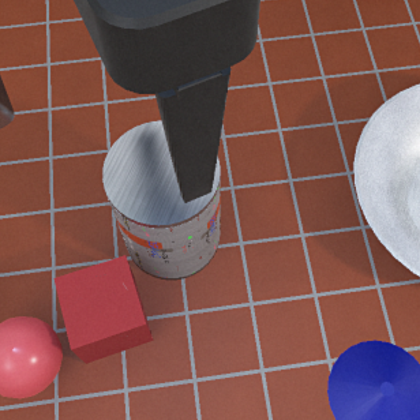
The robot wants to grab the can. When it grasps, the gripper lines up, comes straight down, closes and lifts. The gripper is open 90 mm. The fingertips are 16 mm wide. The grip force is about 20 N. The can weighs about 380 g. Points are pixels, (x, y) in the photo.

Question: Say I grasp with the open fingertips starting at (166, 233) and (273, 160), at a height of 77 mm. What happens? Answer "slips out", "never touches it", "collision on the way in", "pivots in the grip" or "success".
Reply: collision on the way in
